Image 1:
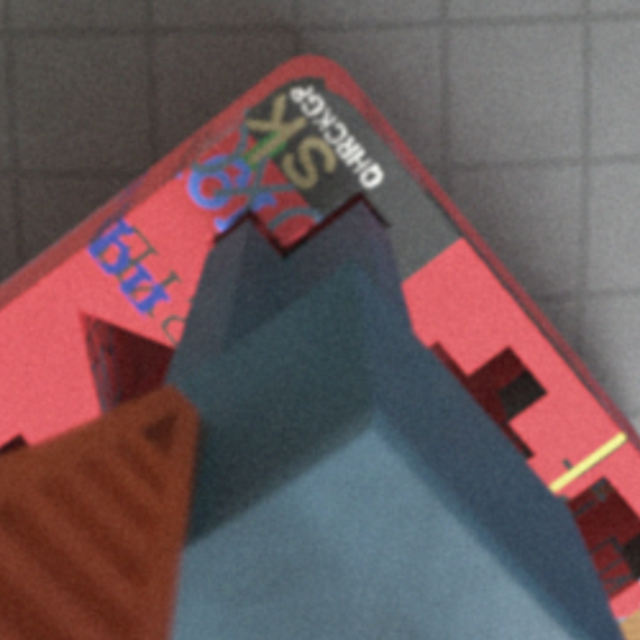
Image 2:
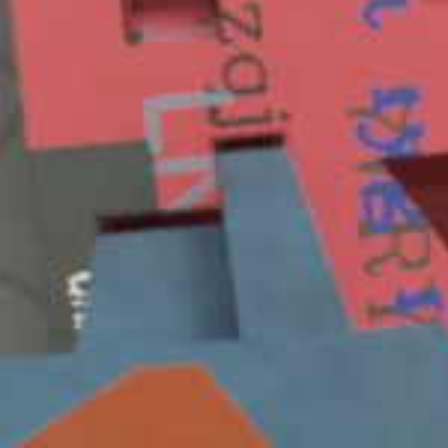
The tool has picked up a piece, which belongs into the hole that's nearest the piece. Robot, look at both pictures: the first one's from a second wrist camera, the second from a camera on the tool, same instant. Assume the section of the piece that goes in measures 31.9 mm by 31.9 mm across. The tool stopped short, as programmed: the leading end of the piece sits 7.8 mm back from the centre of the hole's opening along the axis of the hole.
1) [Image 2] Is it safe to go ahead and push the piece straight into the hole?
Yes. It's lined up and straight, so push it straight in.

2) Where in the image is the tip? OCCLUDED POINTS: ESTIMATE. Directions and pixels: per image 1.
(314, 263)

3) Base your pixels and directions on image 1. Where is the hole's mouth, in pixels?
(314, 252)

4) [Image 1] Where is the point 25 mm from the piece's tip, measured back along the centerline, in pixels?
(315, 305)

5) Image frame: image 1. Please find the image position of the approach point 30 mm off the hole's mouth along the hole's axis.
(315, 299)

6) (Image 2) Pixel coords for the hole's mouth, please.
(197, 240)

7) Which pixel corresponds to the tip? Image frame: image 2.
(199, 255)

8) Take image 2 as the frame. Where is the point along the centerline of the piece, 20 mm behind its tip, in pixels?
(201, 299)

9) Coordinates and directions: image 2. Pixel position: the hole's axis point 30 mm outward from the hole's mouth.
(201, 305)

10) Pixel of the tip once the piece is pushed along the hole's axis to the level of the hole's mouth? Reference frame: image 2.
(198, 240)

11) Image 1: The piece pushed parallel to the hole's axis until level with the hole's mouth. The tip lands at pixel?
(314, 252)

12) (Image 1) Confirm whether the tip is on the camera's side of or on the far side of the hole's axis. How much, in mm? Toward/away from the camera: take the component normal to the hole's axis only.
0 mm
